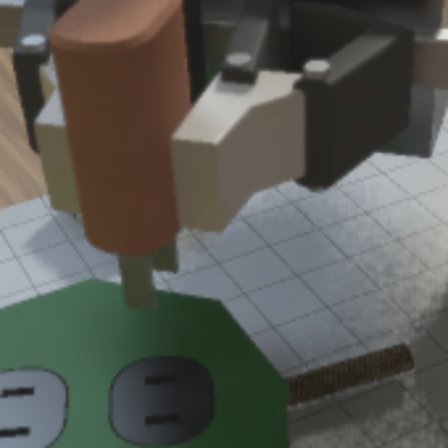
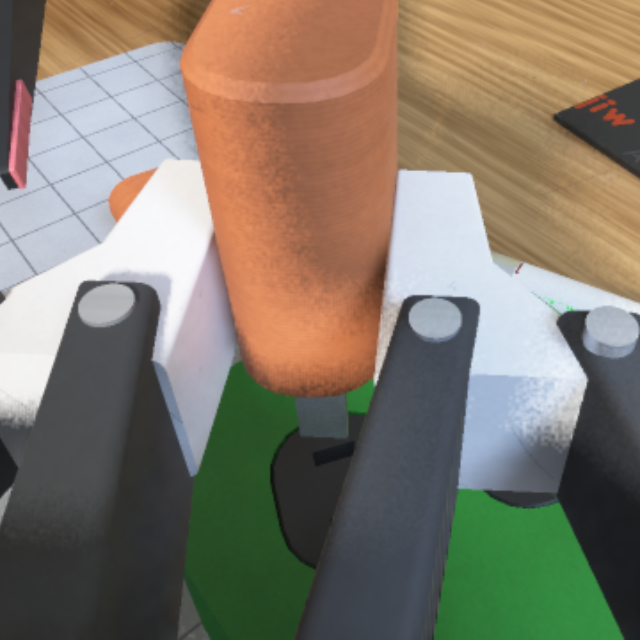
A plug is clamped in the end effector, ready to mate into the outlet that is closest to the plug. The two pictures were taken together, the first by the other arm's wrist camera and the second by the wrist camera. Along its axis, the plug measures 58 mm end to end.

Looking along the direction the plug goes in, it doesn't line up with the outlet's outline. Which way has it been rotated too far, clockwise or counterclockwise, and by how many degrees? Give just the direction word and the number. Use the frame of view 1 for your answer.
clockwise 22
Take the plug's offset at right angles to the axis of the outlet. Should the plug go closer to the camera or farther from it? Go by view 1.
Closer
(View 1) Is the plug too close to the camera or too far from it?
Too far
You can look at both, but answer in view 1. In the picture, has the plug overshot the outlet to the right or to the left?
It has overshot to the right.
